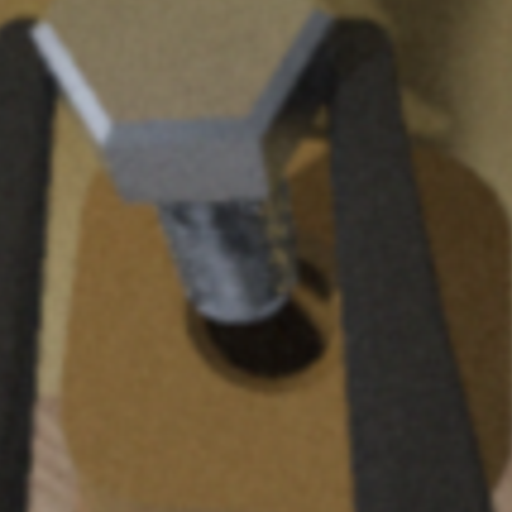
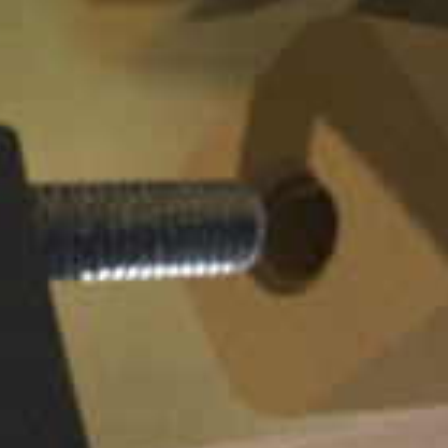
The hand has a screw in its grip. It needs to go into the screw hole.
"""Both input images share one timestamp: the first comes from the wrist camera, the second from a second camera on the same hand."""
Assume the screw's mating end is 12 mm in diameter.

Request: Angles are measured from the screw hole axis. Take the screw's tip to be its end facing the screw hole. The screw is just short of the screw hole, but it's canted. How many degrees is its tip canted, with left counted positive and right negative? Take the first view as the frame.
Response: -6.5°
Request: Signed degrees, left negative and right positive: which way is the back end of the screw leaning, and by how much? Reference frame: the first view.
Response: -6.5°
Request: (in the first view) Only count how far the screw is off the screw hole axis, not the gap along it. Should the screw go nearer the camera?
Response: Yes
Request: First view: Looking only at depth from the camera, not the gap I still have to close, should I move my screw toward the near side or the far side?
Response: Toward the near side.
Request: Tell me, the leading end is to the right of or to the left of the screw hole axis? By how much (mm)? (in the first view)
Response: Left, 3.7 mm
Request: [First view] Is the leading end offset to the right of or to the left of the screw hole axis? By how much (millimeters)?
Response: Left, 3.7 mm
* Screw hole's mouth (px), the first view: (271, 306)
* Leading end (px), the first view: (238, 266)
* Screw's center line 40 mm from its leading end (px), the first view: (192, 74)
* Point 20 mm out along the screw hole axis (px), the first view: (282, 234)
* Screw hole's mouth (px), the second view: (284, 226)
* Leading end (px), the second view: (237, 225)
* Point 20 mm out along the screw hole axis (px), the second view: (154, 222)
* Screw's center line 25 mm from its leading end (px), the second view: (59, 231)
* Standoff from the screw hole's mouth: 3.5 mm
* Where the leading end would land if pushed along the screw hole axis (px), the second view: (258, 225)
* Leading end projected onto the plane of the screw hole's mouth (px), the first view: (237, 278)
